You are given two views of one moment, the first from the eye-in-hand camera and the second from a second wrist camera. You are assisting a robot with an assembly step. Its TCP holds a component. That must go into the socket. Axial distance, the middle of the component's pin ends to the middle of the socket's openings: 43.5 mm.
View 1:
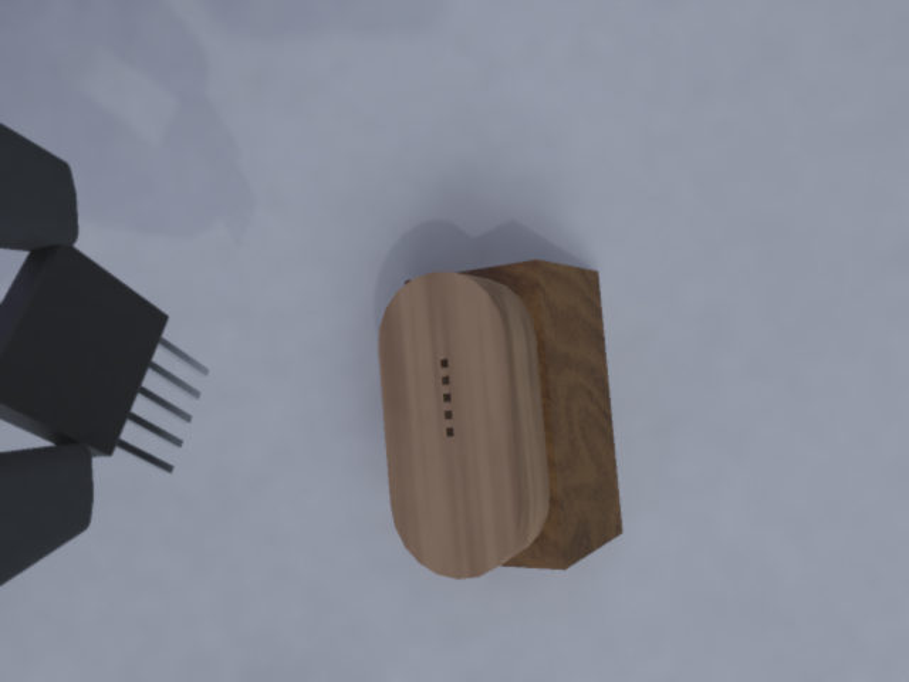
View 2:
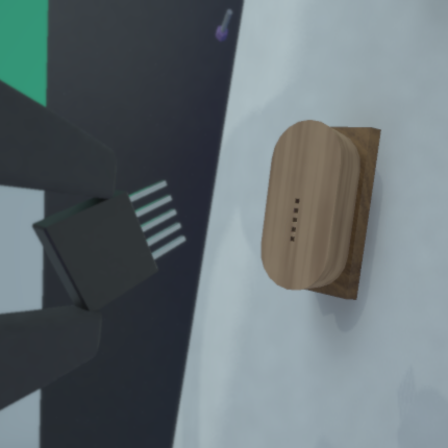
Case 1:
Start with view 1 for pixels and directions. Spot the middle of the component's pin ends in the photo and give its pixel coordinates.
(188, 420)
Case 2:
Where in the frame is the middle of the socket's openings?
(446, 397)
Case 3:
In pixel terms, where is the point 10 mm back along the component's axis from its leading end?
(106, 371)
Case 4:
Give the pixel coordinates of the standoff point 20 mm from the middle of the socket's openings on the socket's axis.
(367, 408)
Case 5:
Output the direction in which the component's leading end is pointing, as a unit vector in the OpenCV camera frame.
[0.42, 0.50, 0.76]
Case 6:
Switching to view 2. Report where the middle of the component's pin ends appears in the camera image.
(174, 211)
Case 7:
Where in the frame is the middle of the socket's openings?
(294, 220)
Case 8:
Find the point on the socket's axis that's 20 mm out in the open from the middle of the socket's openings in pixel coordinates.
(246, 214)
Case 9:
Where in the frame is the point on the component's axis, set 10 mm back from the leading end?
(122, 239)
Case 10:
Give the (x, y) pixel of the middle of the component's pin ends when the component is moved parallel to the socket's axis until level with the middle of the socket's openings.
(307, 225)
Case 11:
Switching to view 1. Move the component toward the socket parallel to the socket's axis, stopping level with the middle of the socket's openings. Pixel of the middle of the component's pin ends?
(420, 392)
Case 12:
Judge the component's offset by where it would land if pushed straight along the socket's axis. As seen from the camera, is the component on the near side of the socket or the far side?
far
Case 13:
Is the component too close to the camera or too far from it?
Too far
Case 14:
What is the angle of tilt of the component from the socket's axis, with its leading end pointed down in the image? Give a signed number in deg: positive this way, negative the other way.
30
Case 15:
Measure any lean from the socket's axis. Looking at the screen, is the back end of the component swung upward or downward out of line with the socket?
upward
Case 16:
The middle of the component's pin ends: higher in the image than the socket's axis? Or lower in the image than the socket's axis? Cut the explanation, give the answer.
higher
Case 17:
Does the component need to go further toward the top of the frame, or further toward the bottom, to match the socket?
Further toward the bottom
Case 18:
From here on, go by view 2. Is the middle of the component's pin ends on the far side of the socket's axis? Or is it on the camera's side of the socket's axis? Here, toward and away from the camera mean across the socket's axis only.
camera's side
